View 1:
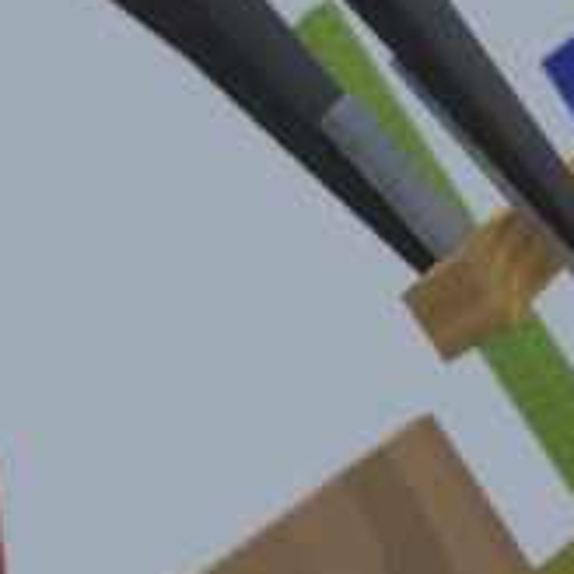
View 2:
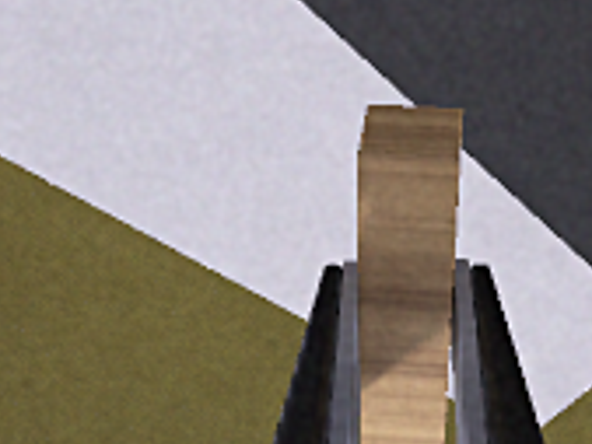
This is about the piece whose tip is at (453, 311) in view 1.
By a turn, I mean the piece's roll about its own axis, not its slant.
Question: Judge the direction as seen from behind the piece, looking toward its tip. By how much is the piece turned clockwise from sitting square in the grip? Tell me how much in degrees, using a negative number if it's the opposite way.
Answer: -4.6
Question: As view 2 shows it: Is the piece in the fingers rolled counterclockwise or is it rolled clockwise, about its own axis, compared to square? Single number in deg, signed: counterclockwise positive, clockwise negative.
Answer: -4.6
